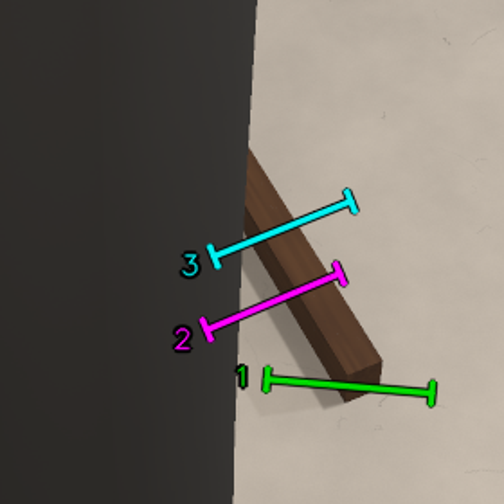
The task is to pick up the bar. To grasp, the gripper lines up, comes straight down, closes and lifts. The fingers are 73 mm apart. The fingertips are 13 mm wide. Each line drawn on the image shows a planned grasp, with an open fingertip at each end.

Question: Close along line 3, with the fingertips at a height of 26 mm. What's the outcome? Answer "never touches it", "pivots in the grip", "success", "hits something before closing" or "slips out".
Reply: never touches it
